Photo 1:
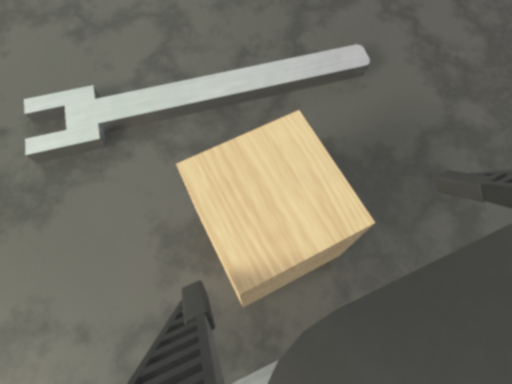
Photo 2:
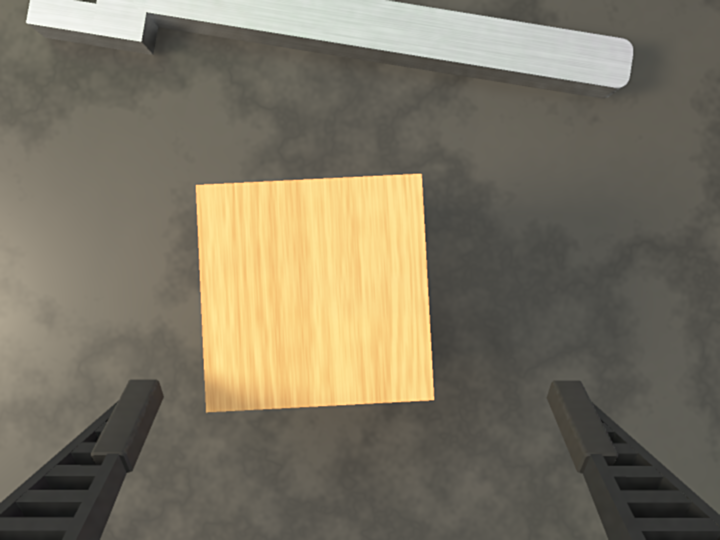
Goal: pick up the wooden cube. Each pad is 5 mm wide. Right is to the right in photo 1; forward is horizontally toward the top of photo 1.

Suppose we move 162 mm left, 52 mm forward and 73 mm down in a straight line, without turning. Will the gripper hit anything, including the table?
Yes
